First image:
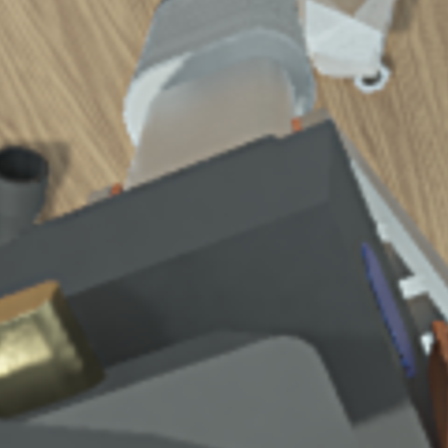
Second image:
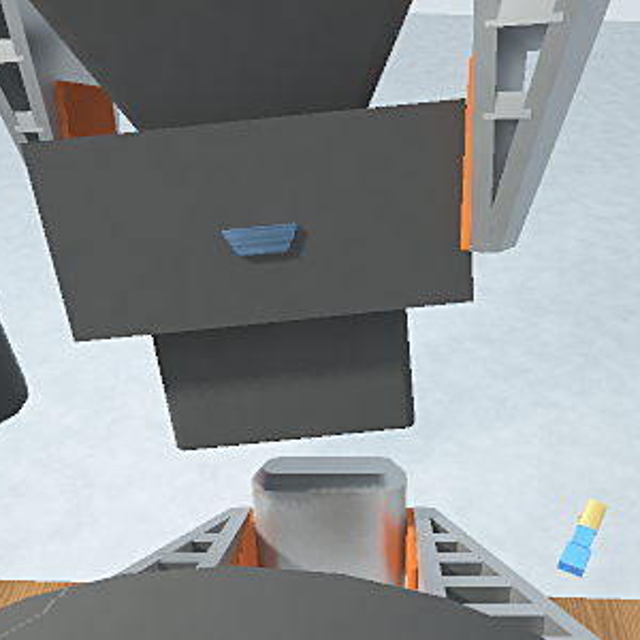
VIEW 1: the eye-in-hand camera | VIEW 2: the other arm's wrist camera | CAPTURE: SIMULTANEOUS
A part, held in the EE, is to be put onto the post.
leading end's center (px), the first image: (178, 261)
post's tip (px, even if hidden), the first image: (212, 223)
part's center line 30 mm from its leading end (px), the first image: (133, 402)
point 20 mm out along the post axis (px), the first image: (207, 294)
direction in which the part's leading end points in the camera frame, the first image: [0.10, -0.45, 0.89]
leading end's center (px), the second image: (300, 418)
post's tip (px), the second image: (329, 464)
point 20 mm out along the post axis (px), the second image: (324, 324)
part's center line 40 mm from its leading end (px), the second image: (252, 89)
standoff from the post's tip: 7.2 mm
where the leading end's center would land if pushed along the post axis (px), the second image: (303, 465)
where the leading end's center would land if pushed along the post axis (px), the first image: (181, 237)

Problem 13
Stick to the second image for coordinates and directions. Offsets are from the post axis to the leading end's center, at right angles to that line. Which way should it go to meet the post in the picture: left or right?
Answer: Right

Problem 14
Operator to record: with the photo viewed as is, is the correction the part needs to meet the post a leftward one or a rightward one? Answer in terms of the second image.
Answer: Rightward

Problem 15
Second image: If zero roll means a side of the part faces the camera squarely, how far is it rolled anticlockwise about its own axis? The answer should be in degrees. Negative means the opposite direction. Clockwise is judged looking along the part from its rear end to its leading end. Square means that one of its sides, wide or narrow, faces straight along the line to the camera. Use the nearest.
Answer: -6.0

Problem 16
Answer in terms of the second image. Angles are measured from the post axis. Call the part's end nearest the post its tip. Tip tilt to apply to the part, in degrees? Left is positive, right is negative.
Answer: +5.3°

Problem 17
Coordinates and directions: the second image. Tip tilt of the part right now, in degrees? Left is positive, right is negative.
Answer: -5.3°

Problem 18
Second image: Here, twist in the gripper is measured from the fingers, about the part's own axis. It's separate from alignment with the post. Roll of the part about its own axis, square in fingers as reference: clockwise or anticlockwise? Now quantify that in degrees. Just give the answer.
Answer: anticlockwise, 23.9°

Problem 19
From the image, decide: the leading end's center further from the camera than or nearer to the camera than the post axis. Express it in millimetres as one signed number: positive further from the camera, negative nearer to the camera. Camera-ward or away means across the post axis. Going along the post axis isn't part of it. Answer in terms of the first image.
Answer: +2.0

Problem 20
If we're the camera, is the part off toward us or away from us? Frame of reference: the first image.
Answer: away from us
